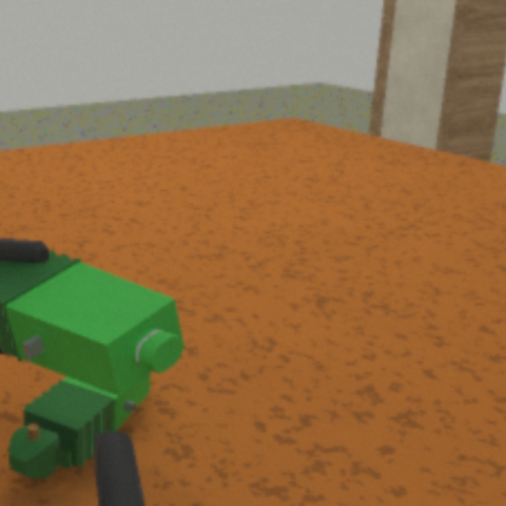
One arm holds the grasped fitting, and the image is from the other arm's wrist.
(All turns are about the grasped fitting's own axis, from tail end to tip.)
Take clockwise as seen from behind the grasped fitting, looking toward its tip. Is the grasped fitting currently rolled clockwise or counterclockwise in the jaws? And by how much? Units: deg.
clockwise, 19°
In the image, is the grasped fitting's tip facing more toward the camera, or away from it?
toward
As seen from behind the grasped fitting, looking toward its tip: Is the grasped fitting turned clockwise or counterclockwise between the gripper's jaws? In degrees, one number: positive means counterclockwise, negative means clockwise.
-19
